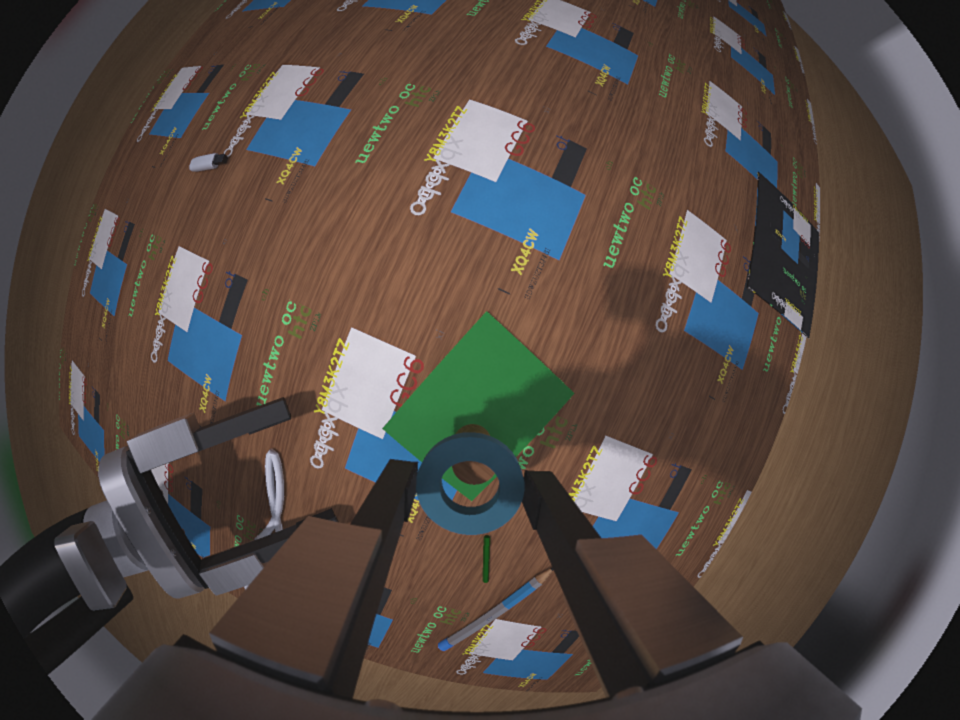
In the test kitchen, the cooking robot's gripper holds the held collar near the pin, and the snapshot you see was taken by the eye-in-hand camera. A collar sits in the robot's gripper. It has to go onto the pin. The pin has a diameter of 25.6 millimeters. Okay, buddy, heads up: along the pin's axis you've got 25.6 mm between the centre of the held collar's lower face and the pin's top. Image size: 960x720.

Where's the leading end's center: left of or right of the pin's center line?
left
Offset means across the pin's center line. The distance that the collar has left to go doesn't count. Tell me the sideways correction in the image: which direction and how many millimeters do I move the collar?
Right, 2.9 mm
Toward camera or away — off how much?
1.8 mm toward the camera.
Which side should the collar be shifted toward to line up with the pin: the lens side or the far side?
the far side
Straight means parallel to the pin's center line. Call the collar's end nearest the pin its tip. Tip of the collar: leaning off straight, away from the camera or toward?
Away
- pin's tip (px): (474, 464)
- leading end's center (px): (470, 481)
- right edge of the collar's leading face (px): (522, 477)
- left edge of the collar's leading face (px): (419, 483)
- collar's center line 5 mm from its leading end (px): (470, 485)
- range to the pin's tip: 19.1 cm
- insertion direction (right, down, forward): [-0.06, -0.07, 1.00]
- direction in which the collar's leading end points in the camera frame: [0.00, -0.01, 1.00]
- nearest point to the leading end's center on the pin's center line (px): (476, 484)
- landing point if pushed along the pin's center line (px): (469, 462)
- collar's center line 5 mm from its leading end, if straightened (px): (470, 485)
